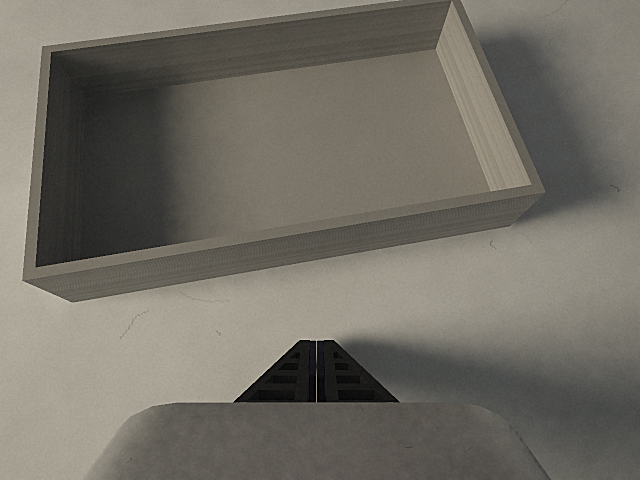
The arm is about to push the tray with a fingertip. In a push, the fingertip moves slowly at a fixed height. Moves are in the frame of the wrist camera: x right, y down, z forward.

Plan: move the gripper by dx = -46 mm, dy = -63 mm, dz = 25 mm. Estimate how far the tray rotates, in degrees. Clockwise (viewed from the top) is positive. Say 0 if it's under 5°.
21
